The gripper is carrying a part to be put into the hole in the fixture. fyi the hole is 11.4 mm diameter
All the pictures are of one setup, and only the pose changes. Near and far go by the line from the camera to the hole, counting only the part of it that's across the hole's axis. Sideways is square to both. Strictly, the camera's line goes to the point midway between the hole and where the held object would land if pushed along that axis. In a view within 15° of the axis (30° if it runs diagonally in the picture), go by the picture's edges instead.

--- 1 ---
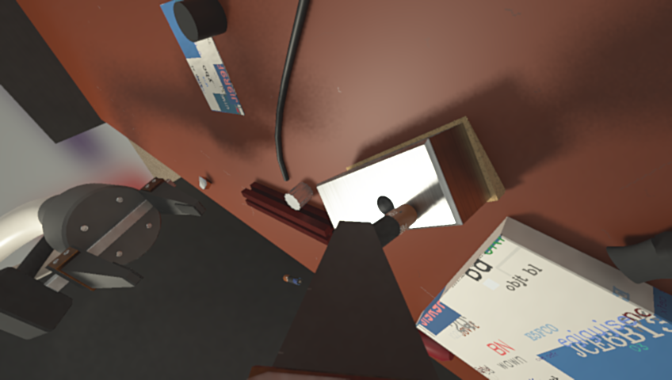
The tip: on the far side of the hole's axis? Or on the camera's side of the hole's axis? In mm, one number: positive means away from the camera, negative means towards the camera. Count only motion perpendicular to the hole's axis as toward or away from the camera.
-9
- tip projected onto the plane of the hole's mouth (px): (408, 213)

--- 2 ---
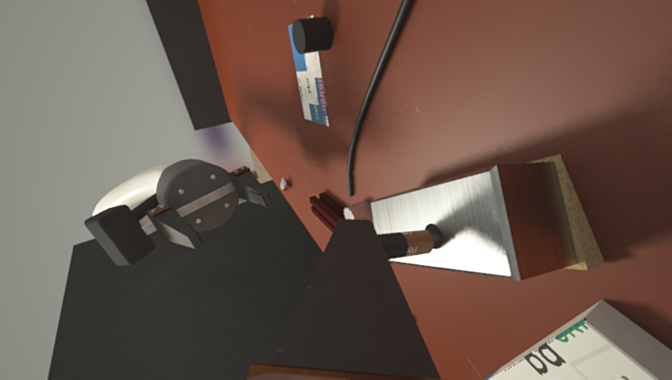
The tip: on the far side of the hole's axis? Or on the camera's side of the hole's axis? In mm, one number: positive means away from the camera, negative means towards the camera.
2
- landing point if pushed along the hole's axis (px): (431, 240)
